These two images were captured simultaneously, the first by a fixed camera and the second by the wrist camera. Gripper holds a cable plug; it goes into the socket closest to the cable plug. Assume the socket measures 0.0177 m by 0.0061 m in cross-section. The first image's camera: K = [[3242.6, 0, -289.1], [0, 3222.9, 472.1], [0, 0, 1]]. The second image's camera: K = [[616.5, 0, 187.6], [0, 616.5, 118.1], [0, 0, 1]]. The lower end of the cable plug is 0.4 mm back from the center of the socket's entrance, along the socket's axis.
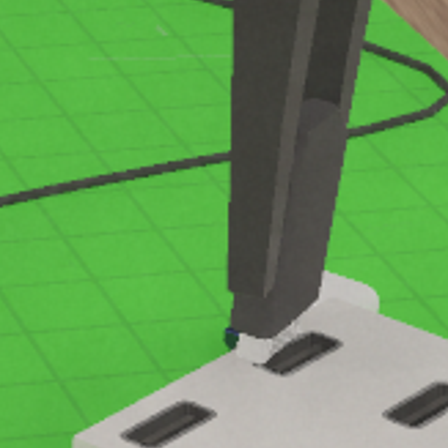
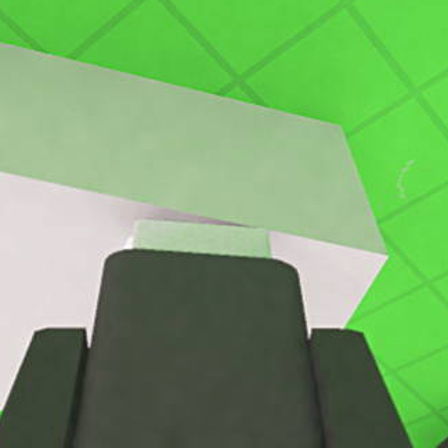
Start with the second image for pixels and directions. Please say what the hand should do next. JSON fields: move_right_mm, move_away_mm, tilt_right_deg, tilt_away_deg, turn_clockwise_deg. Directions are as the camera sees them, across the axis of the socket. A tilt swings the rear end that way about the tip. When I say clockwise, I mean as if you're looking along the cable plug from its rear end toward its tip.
{"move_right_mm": -0.7, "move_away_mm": 5.7, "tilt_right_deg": 1, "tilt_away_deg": -4, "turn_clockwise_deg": 10}
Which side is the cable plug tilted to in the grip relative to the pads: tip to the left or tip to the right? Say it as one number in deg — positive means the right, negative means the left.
+1
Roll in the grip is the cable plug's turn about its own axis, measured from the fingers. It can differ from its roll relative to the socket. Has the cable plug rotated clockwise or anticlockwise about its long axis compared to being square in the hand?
clockwise
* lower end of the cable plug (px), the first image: (268, 343)
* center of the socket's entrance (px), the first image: (297, 353)
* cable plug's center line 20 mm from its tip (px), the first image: (285, 244)
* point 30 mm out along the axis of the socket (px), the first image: (315, 200)
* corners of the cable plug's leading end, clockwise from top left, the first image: (234, 356), (275, 320), (302, 329), (262, 366)
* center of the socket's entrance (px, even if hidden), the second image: (195, 267)
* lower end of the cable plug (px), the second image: (200, 237)
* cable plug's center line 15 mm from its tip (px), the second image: (200, 340)
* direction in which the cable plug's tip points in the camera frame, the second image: [0.02, -0.59, 0.81]
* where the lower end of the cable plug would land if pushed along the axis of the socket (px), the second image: (200, 235)
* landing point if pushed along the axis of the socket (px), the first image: (268, 344)
